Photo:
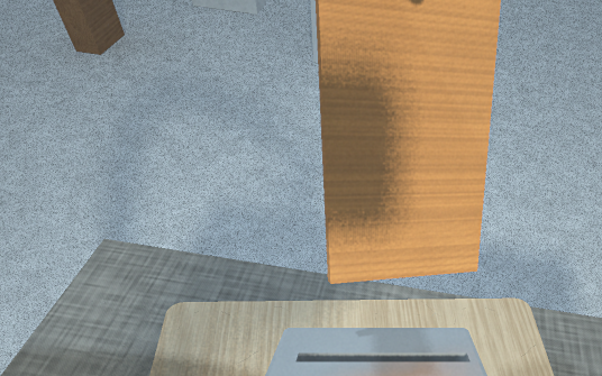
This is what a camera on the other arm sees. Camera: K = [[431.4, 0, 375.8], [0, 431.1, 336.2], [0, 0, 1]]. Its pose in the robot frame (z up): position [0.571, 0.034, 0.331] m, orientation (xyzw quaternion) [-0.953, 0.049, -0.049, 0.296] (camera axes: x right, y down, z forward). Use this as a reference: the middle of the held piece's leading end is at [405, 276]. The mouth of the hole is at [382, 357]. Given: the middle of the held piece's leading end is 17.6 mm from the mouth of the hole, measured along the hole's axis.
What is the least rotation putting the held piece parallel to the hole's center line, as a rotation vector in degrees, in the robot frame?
[6, -1, 0]
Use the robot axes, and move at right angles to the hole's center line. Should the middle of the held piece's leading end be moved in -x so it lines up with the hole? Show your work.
Move right ≈ -6.1 mm, along [0.98, -0.16, 0.09]
Move away from the camera ≈ -18.5 mm, along [0.18, 0.87, -0.46]
x: -6.1 × 0.98 + -18.5 × 0.18 = -9.3 mm
So: yes
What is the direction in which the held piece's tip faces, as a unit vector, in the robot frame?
[-0.01, -0.55, -0.83]
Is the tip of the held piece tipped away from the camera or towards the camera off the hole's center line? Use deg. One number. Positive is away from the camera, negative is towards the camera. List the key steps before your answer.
If it were straight, the held piece would be seen about 71° from end-on
It's seen about 76° from end-on
Its tail end leans 76 - 71 = 5° away from the camera, so its tip points towards the camera
So: -5
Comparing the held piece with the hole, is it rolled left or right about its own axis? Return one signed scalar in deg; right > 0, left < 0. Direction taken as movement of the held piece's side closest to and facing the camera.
+19
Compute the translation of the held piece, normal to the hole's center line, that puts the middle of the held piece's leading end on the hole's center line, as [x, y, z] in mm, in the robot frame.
[-9.4, -15.1, 8.0]
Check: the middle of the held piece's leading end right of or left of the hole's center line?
right
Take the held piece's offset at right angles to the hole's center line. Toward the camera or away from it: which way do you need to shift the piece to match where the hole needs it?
Toward
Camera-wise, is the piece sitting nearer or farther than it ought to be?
farther
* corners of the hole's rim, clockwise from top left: [298, 353], [467, 353], [470, 361], [295, 361]
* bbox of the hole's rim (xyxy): [295, 353, 470, 361]
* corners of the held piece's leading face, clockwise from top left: [327, 281], [471, 269], [477, 271], [330, 284]
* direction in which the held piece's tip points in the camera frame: [0.00, 0.93, 0.37]
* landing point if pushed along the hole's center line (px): [404, 328]
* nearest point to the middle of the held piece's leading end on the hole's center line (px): [383, 299]
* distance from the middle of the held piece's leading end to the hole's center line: 19.5 mm
